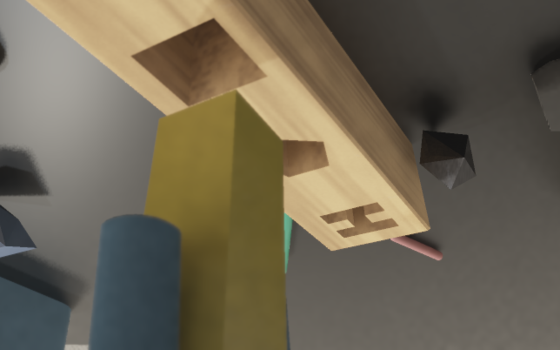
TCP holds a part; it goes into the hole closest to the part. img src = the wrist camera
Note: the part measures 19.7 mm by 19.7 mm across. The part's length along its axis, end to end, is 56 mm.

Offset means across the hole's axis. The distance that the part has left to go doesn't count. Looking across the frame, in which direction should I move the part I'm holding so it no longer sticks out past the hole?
To the left.
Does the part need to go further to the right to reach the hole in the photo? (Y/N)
N
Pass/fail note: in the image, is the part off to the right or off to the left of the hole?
Off to the right
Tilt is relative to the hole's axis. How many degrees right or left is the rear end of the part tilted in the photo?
2° left.
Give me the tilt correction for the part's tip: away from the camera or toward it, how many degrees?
Toward the camera, 4°
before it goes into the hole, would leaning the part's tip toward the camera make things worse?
no
